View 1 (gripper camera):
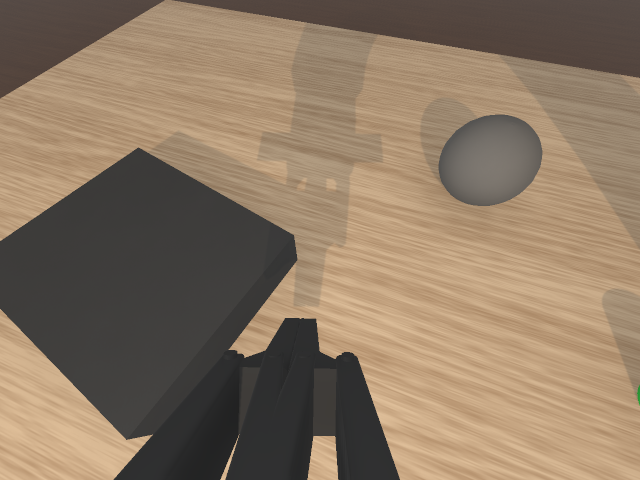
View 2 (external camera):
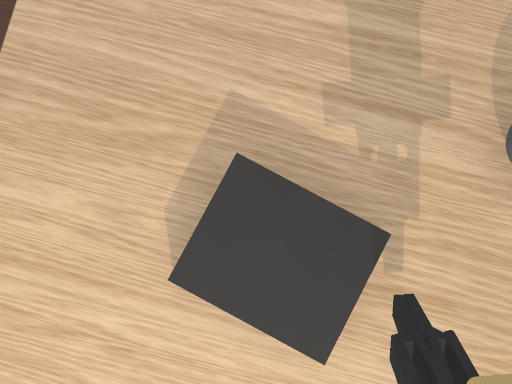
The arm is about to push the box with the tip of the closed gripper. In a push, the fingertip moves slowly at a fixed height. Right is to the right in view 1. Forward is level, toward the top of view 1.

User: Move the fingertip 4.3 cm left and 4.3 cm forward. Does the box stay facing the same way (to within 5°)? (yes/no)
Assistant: no

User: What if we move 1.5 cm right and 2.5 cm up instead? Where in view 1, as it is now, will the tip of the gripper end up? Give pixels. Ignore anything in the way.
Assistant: (329, 327)

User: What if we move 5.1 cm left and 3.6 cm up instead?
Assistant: (176, 321)

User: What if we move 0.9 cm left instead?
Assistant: (282, 338)

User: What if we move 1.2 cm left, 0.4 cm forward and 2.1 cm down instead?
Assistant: (283, 339)
